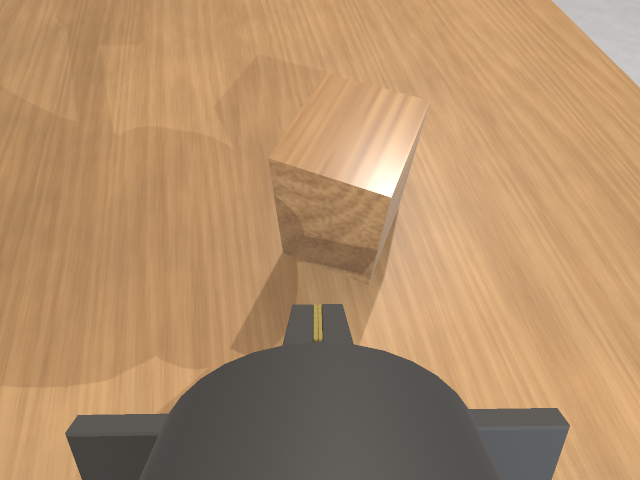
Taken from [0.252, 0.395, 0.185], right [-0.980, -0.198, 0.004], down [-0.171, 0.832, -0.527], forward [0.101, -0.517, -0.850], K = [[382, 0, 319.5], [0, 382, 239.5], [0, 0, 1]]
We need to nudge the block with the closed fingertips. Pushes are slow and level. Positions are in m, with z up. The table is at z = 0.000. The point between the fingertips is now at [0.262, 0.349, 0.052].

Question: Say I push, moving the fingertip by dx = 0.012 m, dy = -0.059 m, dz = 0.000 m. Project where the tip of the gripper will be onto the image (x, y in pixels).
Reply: [318, 193]

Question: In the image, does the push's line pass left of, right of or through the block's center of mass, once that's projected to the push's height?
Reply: Left of it

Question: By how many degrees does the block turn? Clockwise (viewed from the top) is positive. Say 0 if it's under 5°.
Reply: 7
